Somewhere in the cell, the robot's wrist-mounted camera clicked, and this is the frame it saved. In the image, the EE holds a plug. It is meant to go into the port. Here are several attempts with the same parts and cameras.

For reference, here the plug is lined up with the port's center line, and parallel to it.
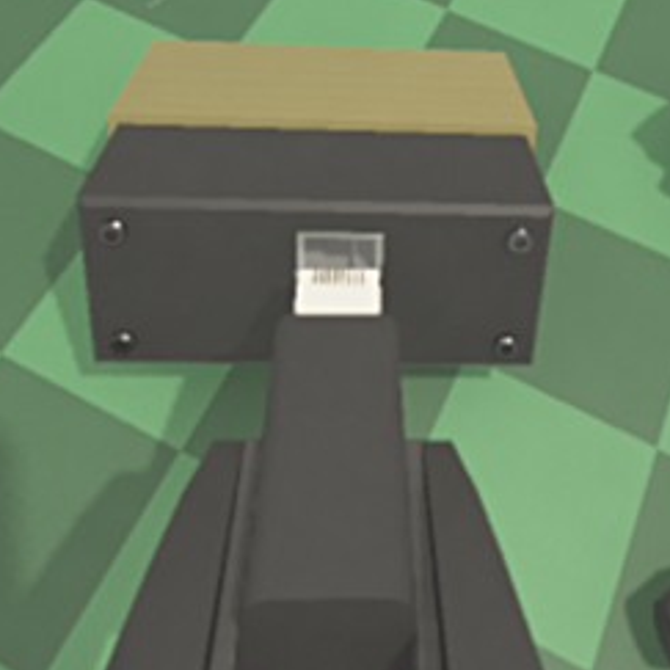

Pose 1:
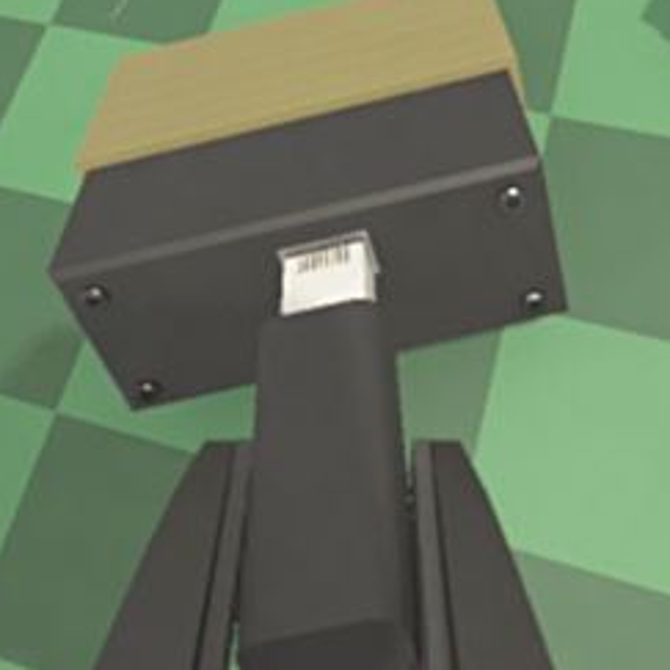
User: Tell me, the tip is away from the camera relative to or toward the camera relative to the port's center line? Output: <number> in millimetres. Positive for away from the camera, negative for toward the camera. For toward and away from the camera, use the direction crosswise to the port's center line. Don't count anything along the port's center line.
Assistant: -0.1

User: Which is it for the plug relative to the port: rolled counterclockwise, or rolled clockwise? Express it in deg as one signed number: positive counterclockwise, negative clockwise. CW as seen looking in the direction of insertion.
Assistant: 0

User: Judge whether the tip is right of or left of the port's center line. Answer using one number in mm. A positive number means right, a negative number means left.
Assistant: 0.0

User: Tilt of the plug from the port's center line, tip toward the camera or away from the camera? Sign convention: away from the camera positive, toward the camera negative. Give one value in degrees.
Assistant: 0
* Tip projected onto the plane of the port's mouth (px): [329, 261]

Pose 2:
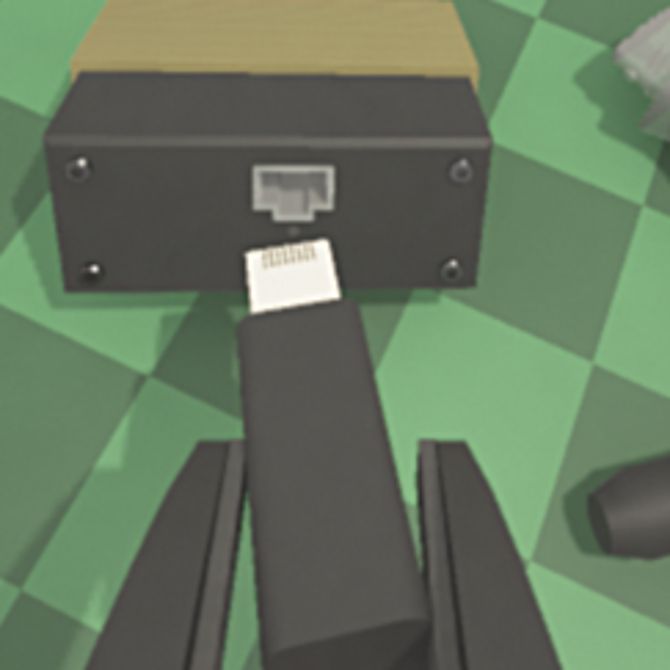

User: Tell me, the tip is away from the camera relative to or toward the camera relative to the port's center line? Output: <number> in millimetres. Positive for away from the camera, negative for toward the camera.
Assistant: -1.5

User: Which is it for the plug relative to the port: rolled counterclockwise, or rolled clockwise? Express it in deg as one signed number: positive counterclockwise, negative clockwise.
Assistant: 6

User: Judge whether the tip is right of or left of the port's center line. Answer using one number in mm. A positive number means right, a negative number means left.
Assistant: -0.2

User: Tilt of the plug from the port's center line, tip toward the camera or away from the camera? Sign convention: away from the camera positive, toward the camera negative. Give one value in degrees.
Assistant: -6
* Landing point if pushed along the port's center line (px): [292, 180]

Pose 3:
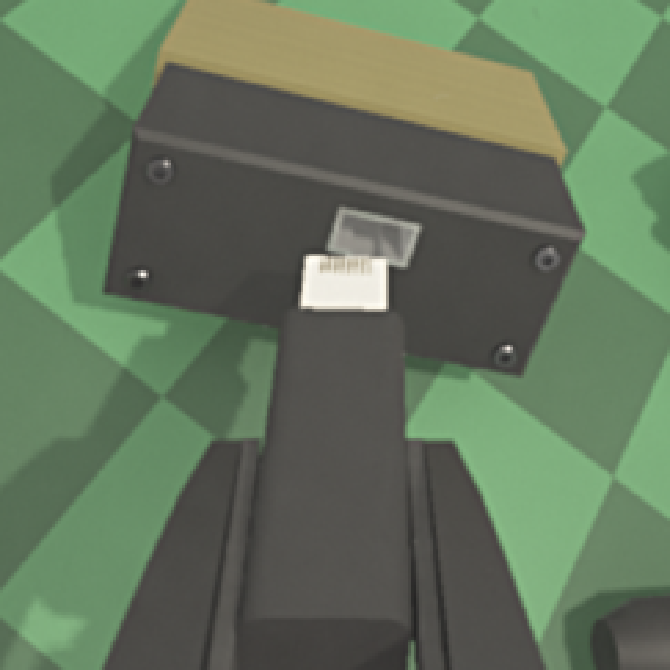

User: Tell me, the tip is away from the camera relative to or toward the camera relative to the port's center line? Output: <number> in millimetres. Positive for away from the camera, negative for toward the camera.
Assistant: -1.2

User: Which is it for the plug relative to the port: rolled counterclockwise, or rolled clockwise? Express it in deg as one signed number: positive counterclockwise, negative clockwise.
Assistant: 13

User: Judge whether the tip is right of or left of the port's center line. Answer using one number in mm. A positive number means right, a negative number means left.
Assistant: -4.3

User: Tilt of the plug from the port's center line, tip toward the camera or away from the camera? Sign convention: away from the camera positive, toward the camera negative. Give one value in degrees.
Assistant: -3
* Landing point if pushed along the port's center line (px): [347, 231]

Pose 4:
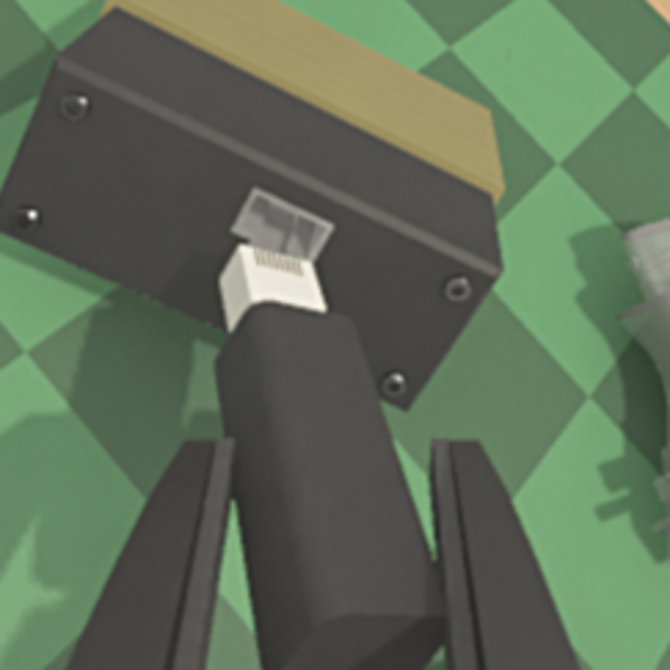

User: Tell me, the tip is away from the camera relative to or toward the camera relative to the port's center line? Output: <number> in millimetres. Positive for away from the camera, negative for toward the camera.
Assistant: 3.2

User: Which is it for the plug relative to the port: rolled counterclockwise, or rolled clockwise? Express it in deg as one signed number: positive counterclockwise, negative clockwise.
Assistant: -2

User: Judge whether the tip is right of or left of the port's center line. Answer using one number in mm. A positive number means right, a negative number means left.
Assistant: -0.7

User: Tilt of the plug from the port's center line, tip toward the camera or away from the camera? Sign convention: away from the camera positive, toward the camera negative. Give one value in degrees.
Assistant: -4
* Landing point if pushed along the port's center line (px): [273, 244]

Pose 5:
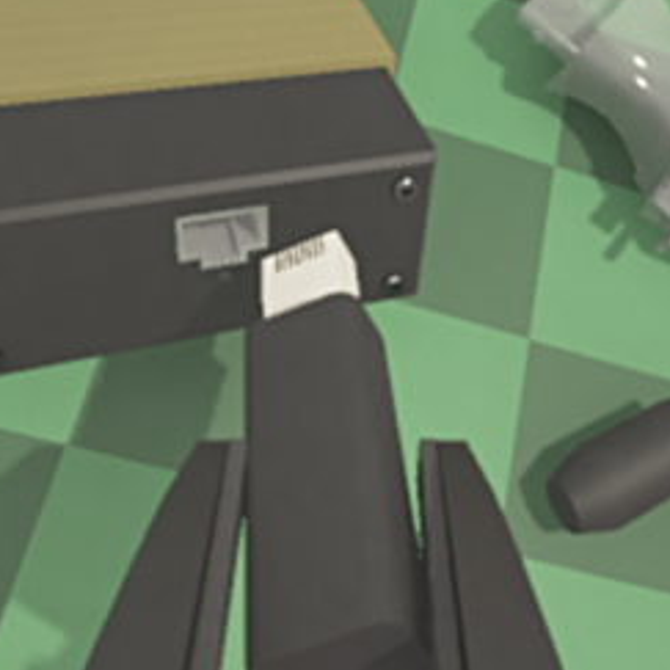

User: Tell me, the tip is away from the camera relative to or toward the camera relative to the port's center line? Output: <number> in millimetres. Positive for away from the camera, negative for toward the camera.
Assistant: 2.2

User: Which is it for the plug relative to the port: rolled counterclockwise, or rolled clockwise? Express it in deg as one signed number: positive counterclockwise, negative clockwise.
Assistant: 26

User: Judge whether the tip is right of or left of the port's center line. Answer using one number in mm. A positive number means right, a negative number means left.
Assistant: 10.8

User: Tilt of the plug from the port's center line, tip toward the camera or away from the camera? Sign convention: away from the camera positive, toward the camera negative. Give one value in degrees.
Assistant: 3
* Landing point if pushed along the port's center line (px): [295, 221]

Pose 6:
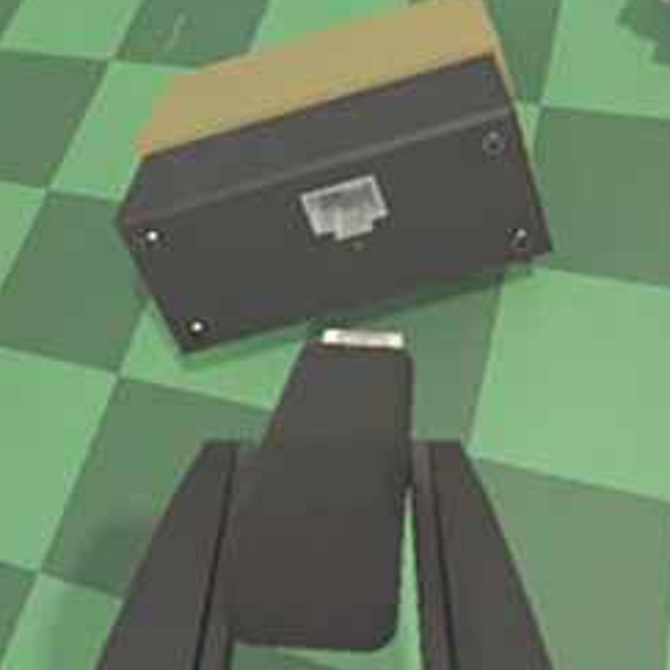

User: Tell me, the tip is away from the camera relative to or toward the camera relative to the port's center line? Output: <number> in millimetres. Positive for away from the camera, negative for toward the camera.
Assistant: 9.6

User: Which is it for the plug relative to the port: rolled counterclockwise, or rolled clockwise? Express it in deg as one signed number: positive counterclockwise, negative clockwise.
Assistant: -20

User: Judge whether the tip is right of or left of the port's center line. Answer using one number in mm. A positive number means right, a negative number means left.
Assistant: 3.3

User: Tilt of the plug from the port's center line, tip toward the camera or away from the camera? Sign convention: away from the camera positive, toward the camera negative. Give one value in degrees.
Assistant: 19
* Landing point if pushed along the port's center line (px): [362, 250]

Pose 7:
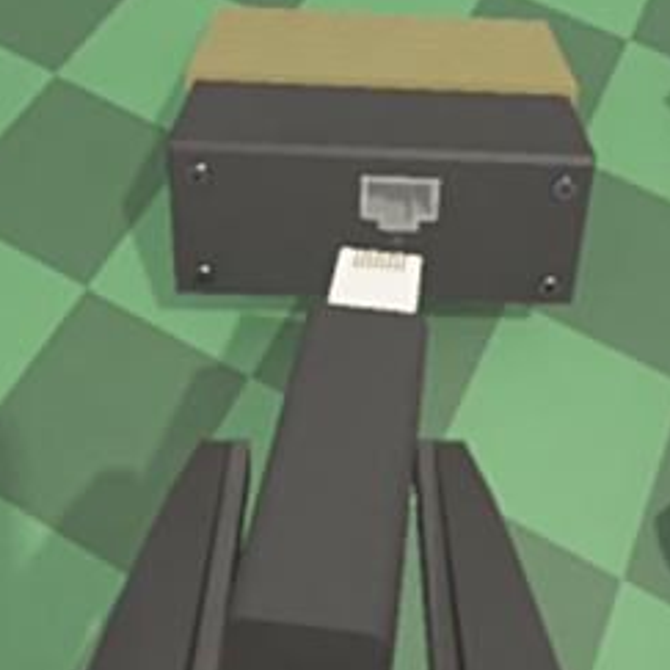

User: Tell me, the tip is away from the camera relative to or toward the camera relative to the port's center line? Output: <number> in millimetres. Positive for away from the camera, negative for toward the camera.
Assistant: -2.9

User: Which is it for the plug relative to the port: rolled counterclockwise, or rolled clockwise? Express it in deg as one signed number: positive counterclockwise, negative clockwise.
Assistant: 0

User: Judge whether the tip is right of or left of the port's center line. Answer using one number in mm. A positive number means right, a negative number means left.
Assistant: -3.3

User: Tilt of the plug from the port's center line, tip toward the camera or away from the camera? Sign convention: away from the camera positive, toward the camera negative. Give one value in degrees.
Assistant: -5
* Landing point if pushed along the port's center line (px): [380, 185]
